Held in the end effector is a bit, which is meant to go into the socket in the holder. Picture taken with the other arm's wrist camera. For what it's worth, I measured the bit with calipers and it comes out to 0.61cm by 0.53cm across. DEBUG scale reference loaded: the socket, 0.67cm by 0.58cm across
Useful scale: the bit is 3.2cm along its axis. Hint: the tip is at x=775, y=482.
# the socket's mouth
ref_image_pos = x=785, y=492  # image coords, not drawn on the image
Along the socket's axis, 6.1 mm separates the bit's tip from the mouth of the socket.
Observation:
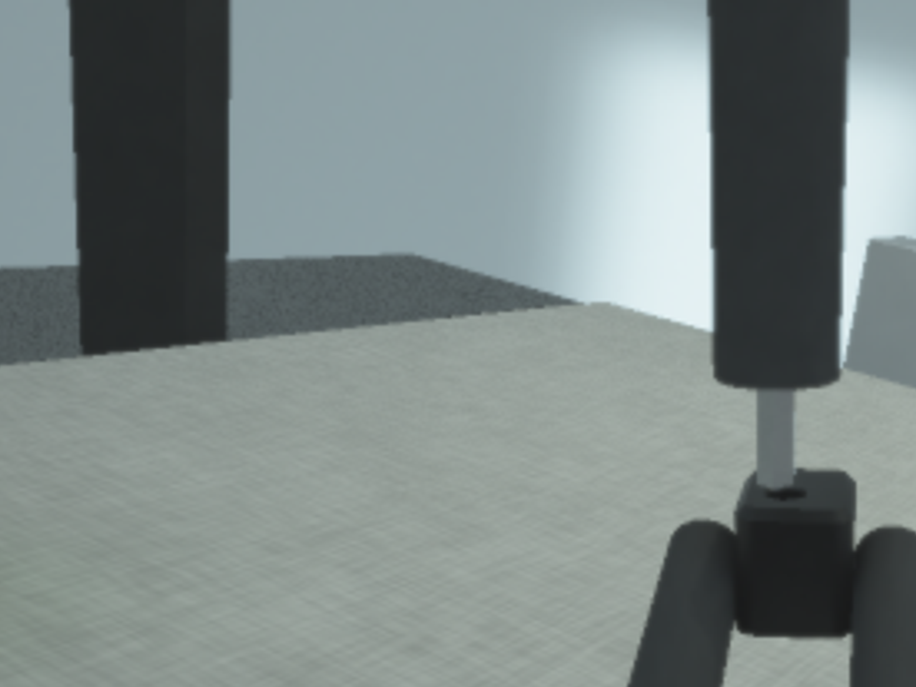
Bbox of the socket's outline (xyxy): [766, 486, 803, 499]
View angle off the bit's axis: 64.8 degrees
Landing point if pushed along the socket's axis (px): x=774, y=521
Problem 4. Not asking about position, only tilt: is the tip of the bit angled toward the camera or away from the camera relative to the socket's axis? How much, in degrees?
Away, 6.6 degrees
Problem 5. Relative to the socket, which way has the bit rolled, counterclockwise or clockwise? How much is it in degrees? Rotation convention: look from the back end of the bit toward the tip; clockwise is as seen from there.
Hard to tell from this view: somewhere between 16.0 degrees clockwise and 21.0 degrees counterclockwise. I'd look again from closer, or from another side.
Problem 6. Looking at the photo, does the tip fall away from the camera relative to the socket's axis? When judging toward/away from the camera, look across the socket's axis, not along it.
No
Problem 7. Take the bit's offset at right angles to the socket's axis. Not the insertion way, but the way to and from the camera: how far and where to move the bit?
12.8 mm farther from the camera
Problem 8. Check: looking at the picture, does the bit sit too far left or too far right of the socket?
Too far left
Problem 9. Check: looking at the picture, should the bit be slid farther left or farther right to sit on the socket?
Farther right
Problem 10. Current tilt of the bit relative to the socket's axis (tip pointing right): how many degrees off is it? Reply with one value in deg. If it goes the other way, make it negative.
-0.4
